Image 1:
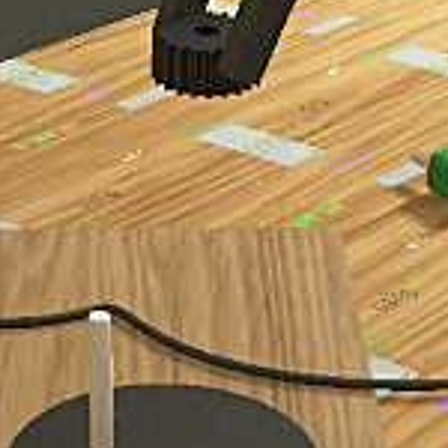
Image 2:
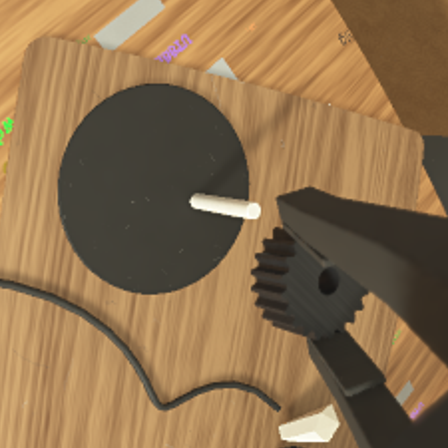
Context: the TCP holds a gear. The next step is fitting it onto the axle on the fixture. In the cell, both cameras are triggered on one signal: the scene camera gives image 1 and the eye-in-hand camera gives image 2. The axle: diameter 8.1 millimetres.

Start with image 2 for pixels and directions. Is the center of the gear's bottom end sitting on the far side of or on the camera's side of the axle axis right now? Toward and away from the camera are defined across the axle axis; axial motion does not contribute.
camera's side
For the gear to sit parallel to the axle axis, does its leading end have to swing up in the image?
yes
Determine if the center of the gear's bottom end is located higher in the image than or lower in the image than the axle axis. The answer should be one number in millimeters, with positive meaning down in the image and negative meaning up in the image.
20.4
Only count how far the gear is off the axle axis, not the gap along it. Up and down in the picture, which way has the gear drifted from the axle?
Down
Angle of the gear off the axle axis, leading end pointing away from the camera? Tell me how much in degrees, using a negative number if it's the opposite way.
2
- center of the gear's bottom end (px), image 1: (204, 76)
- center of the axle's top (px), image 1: (99, 315)
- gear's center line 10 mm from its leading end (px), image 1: (206, 48)
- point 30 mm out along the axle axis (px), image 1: (97, 236)
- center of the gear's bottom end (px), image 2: (296, 275)
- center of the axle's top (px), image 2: (254, 210)
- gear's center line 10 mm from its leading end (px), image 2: (315, 278)
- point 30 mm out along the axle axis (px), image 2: (294, 217)
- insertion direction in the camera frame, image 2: [-0.37, -0.09, 0.93]
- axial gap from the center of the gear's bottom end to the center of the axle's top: 80.9 mm
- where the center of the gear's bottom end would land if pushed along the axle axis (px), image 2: (181, 240)
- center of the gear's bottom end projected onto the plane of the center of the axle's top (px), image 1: (201, 294)
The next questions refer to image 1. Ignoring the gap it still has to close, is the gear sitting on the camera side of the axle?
No
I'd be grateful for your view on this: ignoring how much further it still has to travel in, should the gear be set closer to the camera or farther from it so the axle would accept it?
closer
